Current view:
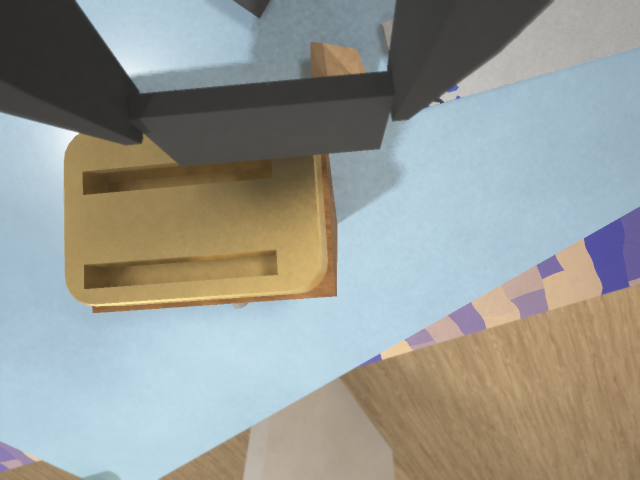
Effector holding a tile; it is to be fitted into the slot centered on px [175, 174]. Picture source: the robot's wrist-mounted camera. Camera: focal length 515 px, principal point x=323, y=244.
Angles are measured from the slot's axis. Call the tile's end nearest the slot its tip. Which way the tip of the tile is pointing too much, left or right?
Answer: It points too much to the left.
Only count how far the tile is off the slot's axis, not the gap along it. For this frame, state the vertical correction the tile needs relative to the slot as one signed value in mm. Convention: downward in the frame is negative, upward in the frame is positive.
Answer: -6 mm
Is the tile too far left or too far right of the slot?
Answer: right
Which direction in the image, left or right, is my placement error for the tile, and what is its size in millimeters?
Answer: Right, 36 mm
